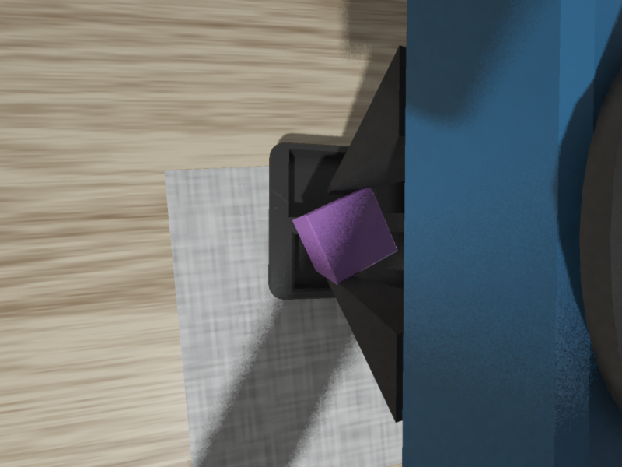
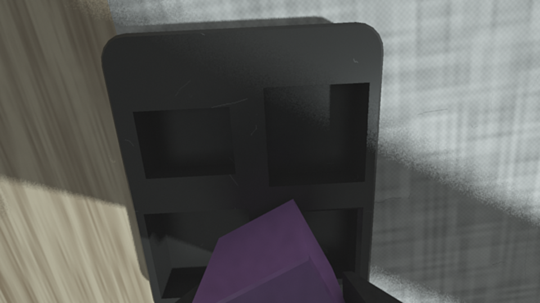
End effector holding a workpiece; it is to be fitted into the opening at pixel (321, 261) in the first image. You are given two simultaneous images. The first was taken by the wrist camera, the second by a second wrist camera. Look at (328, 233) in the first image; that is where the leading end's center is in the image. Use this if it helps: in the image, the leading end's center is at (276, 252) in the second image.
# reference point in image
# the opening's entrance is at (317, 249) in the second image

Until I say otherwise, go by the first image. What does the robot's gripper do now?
Tilt the workpiece's rear end 6 degrees left, pivoting on its leading end. Roll it 26 degrees clockwise, as seen from its rear end. Move the workpiece 4 mm left and 21 mm down in the image. Then guide it straight in.

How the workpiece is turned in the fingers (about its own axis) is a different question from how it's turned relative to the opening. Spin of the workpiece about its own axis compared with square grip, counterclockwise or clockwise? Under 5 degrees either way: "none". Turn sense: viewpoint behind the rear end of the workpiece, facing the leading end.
counterclockwise

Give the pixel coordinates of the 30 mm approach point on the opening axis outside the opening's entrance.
(329, 267)

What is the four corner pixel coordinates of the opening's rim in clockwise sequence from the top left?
(294, 234), (348, 234), (348, 288), (294, 289)

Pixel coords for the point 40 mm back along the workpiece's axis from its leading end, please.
(348, 233)

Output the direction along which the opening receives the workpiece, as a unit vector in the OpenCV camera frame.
[-0.13, 0.00, 0.99]

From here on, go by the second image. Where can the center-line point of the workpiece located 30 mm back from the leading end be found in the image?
(278, 297)

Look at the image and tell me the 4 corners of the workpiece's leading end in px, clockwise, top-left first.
(221, 238), (292, 200), (329, 265), (260, 300)

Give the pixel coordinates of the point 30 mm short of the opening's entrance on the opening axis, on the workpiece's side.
(331, 297)

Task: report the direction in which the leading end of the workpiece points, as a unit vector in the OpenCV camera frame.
[-0.02, -0.15, 0.99]

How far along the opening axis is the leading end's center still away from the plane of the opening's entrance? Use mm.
5 mm

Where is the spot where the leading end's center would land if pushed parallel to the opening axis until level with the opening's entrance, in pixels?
(275, 245)

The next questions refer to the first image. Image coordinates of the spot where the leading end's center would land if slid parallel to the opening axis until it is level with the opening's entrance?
(326, 233)

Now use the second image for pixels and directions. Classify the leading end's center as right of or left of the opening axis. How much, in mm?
left, 21 mm

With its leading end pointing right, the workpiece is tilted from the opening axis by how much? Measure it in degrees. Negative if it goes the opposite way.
-1
